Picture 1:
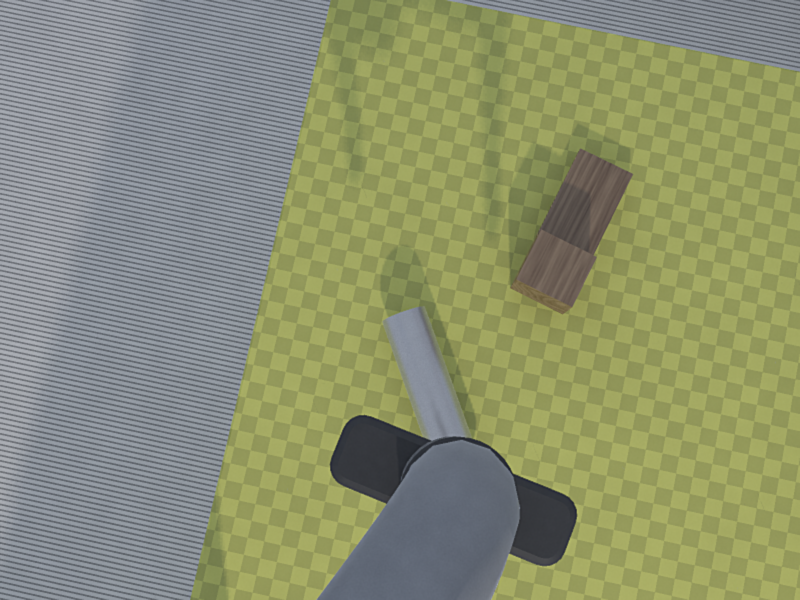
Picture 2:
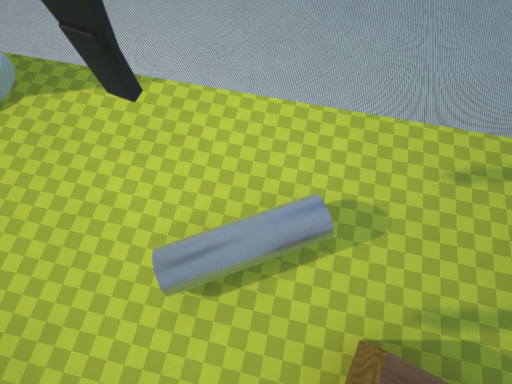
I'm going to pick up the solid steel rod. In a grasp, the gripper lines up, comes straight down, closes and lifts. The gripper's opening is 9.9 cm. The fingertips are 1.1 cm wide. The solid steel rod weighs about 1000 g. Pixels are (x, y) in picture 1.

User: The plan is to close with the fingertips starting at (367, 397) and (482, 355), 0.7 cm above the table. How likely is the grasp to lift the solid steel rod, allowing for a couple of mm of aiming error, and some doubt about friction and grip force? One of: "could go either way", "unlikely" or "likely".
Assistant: likely
